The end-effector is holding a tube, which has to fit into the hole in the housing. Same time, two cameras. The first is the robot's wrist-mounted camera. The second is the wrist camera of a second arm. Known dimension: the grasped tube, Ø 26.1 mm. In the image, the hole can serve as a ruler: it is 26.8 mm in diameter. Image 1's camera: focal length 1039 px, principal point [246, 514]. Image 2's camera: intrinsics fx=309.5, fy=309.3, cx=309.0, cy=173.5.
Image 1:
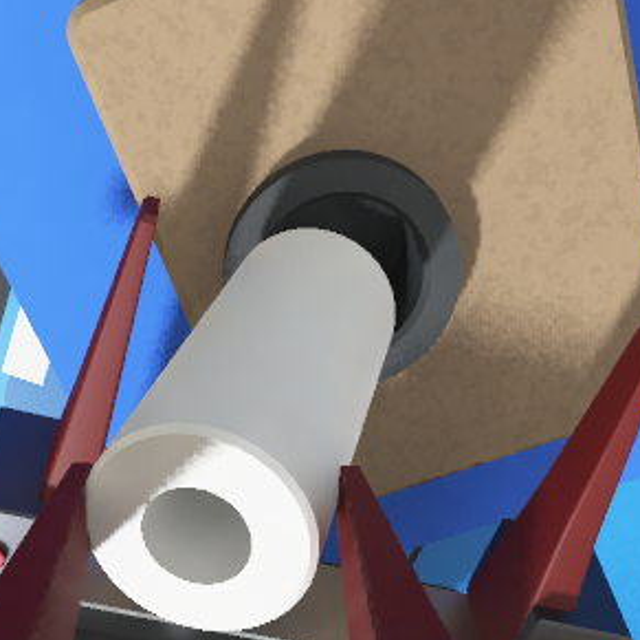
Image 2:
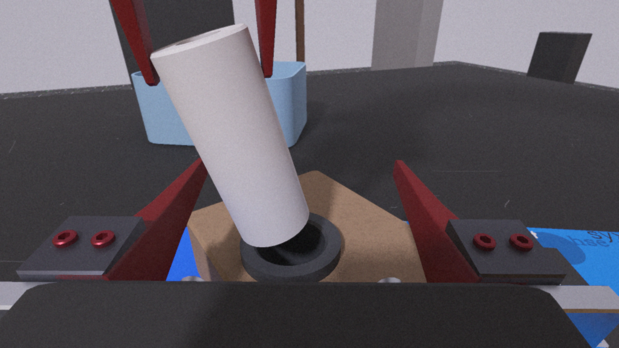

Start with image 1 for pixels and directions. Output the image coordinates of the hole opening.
[342, 281]

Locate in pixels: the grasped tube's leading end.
[311, 311]

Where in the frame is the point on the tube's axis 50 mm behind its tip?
[229, 472]

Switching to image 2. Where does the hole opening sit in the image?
[290, 238]

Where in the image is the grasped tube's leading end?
[274, 220]

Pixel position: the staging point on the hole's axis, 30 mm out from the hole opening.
[287, 169]

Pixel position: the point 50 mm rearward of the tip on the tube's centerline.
[219, 88]

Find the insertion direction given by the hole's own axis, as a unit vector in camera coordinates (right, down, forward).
[0.01, 0.89, 0.46]

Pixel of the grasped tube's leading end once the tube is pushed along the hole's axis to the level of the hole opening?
[276, 243]

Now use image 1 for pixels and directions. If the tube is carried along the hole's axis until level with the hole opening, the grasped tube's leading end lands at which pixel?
[306, 287]

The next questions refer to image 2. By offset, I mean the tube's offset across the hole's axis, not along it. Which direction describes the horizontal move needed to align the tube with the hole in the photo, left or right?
Right

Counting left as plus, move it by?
-6 mm

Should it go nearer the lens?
No

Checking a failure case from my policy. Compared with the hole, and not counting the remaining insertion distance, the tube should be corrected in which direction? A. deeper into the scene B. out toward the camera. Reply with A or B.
A

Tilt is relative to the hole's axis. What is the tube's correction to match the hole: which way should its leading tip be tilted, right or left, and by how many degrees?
Left, 15 degrees

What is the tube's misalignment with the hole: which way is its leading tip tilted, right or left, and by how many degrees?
Right, 15 degrees

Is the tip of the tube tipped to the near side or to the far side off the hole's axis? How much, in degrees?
far side, 3°

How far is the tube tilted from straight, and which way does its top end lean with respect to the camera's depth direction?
3 degrees, top end toward the camera
